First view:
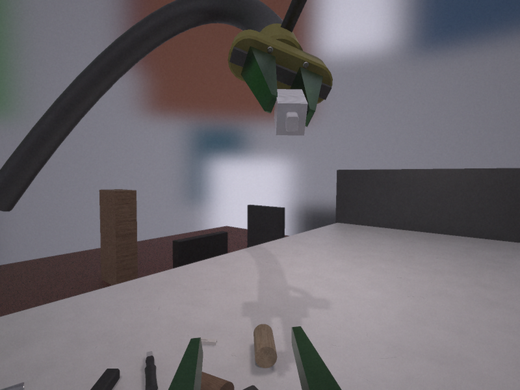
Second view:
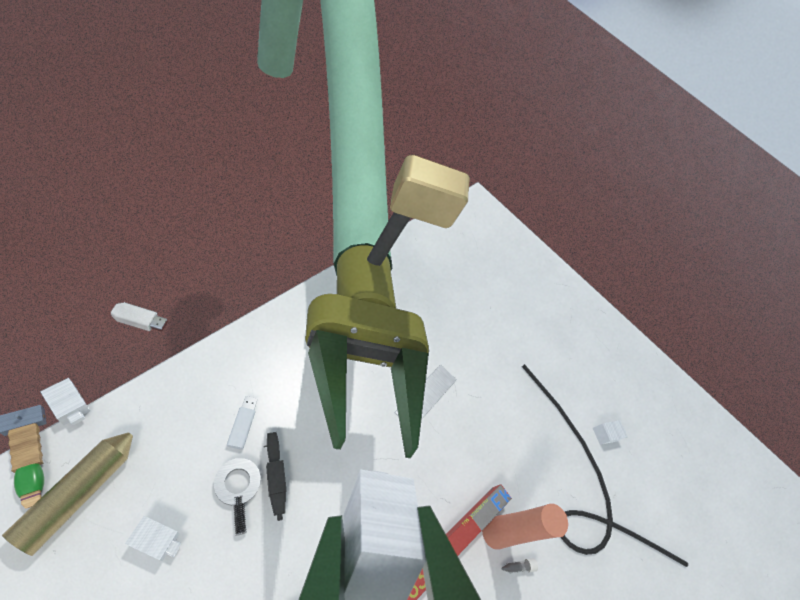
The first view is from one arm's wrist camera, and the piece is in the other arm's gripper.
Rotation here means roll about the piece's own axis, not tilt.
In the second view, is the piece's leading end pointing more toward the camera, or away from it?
away
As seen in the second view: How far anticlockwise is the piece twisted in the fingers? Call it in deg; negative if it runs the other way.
-20.0
